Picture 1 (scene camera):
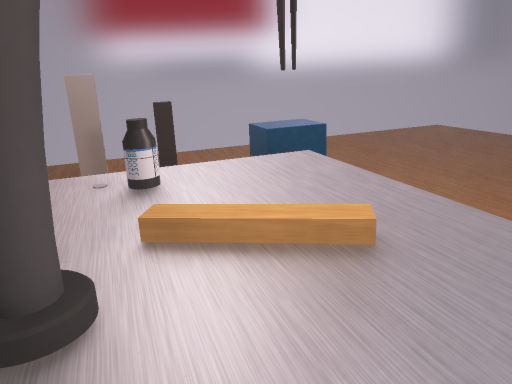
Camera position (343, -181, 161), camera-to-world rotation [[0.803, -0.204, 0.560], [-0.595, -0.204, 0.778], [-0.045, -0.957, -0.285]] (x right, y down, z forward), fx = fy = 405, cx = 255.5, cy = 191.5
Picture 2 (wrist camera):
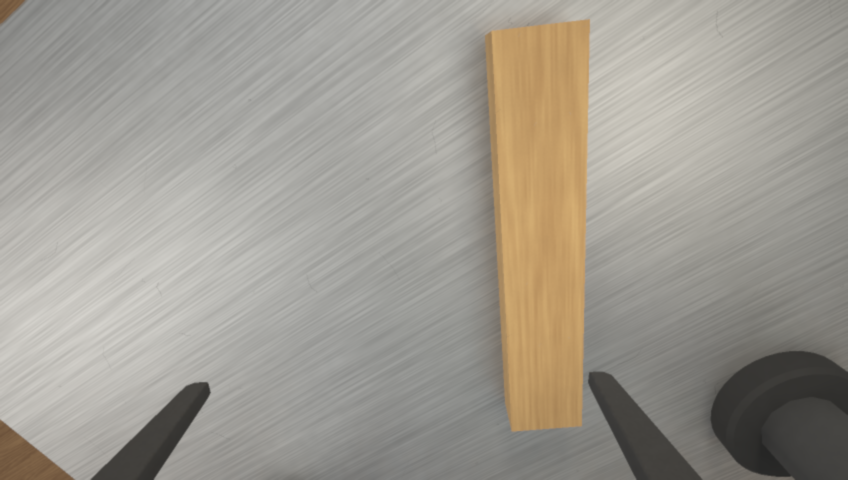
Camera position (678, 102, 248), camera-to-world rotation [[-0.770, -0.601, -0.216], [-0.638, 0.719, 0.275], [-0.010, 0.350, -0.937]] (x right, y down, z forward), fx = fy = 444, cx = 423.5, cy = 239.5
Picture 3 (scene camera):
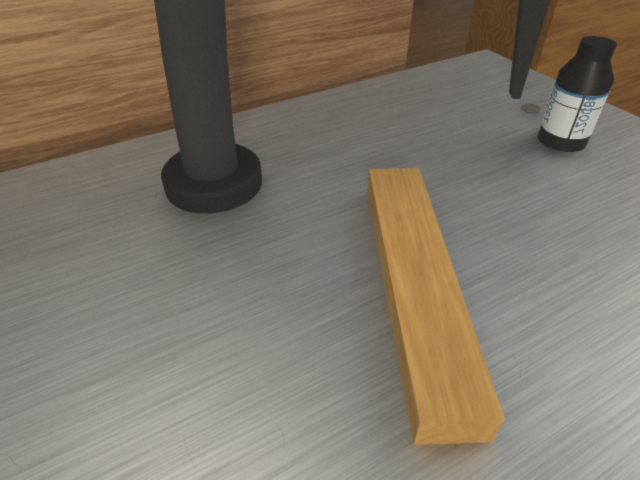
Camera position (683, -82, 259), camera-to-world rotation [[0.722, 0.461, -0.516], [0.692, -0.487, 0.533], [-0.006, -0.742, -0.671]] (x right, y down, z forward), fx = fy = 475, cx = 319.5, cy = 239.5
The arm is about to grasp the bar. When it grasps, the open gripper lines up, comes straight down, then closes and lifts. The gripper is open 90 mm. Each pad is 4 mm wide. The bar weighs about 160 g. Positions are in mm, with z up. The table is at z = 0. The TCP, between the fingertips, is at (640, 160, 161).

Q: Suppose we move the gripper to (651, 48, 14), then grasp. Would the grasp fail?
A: Yes.
